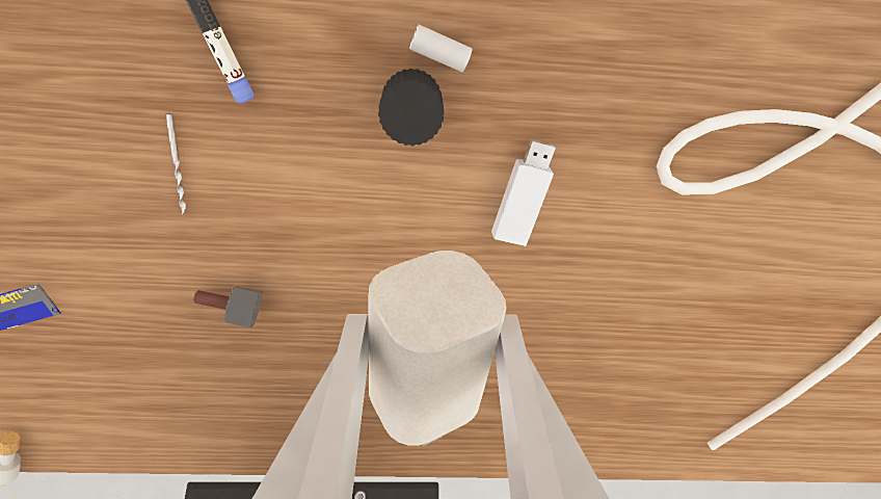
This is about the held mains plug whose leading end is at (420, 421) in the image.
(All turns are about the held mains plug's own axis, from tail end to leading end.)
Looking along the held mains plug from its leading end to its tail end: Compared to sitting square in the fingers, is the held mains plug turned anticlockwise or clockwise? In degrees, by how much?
Clockwise, 29°
